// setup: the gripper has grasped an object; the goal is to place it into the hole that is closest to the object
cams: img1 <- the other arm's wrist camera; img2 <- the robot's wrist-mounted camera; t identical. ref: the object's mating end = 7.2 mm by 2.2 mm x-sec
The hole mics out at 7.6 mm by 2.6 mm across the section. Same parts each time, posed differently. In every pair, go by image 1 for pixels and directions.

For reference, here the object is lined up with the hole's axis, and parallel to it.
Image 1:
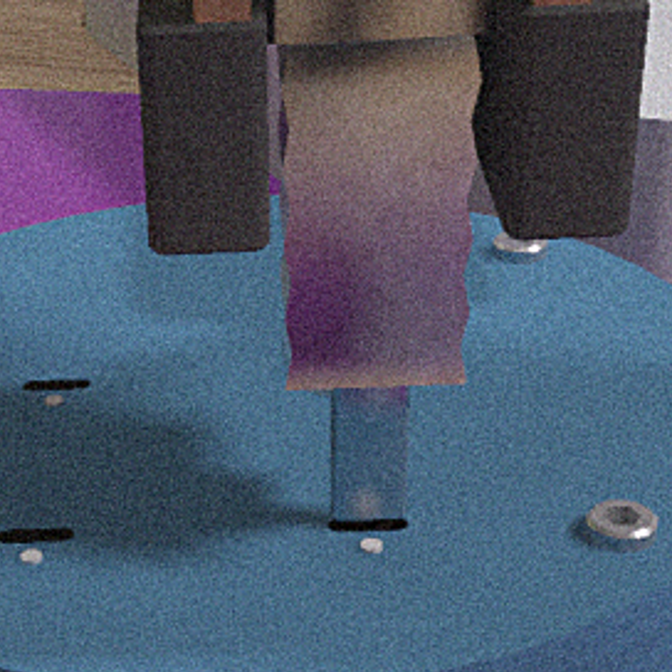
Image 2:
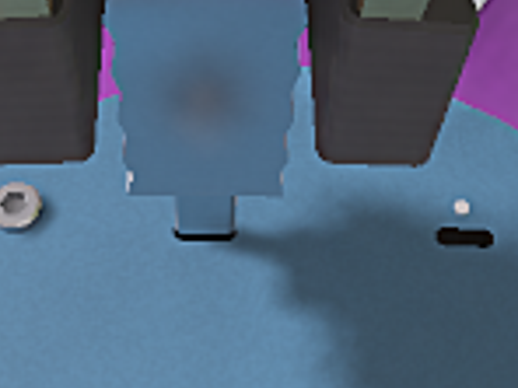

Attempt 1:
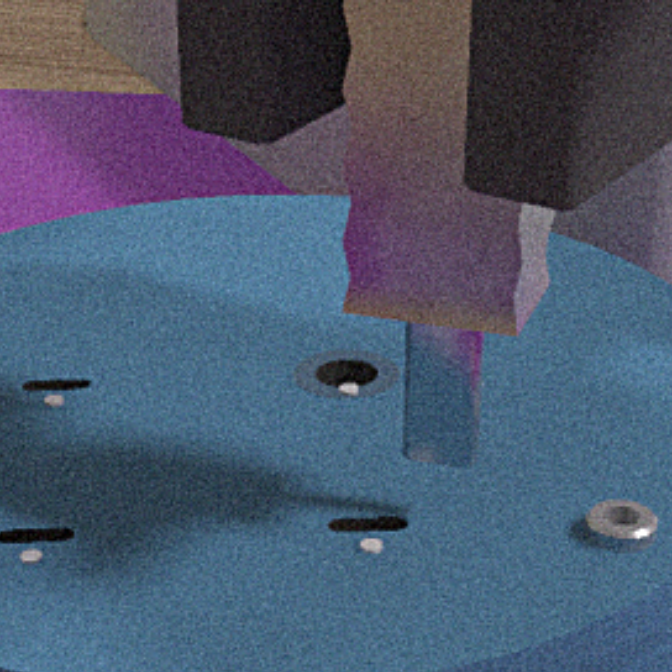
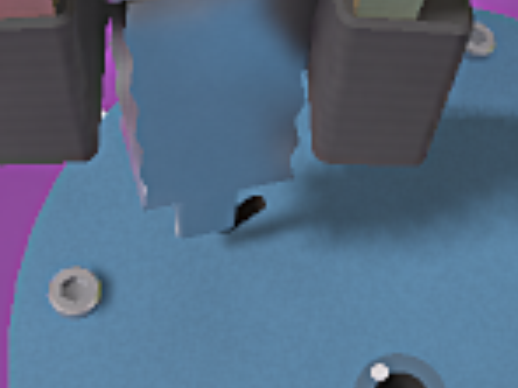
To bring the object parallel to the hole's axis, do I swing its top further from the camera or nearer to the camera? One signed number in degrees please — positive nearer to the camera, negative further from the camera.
0
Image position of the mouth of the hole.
x=368, y=524
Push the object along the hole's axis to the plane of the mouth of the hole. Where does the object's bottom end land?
x=437, y=513
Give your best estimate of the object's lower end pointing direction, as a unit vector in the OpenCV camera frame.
[0.06, 0.83, 0.56]
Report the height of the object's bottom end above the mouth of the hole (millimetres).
6 mm

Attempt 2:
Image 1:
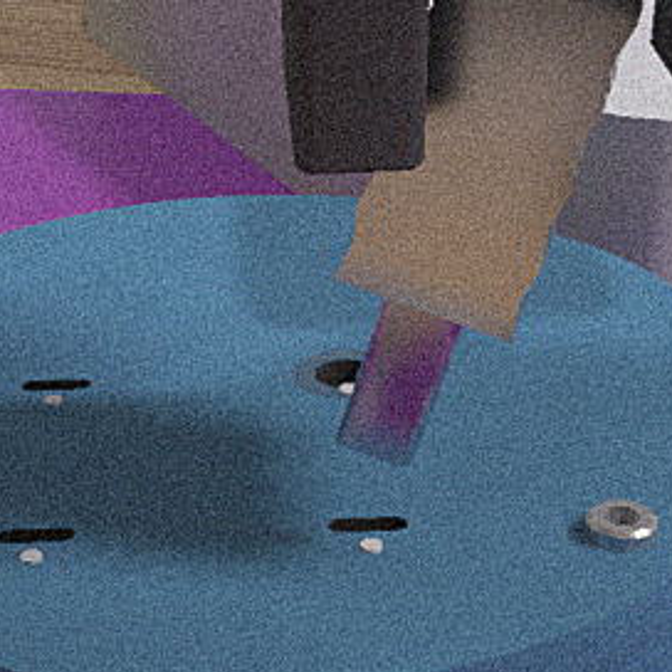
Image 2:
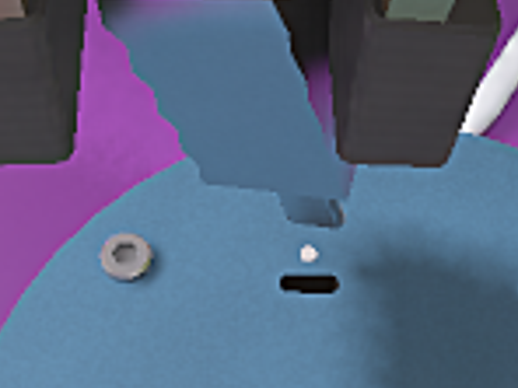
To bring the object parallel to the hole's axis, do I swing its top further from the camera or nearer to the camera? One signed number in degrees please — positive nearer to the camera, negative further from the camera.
2
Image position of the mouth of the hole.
x=368, y=524
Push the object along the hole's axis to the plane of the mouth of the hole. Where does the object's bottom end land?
x=371, y=545
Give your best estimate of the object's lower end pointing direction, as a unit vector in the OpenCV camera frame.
[-0.24, 0.81, 0.54]
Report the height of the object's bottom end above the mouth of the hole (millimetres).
10 mm
